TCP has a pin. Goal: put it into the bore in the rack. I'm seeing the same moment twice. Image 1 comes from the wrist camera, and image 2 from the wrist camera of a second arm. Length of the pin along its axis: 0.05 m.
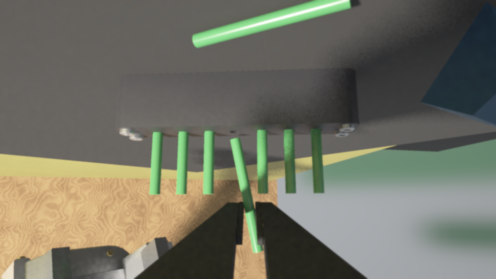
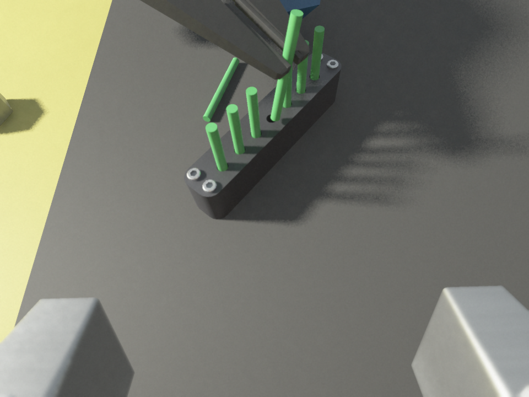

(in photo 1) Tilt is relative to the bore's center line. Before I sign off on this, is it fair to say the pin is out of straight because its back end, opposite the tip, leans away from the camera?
Yes

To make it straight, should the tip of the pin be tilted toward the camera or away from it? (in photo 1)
The tip should be tilted 3° away from the camera.

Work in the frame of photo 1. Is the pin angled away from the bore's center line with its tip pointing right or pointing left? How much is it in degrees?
left, 12°

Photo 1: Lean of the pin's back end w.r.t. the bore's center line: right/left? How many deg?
right, 12°

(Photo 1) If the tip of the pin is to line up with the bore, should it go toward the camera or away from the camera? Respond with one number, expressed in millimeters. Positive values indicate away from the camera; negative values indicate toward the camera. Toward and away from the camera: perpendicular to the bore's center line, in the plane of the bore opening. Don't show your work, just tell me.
-3

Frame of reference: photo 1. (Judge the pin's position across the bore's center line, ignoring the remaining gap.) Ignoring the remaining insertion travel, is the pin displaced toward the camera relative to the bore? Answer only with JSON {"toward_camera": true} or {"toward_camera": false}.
{"toward_camera": false}
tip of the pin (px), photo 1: (235, 139)
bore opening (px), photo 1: (235, 131)
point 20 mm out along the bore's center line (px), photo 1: (235, 176)
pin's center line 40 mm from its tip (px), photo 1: (253, 227)
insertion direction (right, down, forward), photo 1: [0.00, -0.98, 0.21]
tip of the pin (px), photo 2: (275, 117)
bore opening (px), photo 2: (271, 118)
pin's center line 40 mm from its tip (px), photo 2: (291, 39)
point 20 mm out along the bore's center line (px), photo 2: (270, 87)
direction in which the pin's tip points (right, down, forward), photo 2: [-0.13, 0.55, 0.83]
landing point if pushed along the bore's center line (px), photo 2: (275, 121)
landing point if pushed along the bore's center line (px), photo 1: (235, 133)

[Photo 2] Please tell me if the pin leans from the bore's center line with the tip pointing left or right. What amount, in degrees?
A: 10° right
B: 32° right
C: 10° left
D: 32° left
C

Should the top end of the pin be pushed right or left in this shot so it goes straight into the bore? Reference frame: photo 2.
Left.
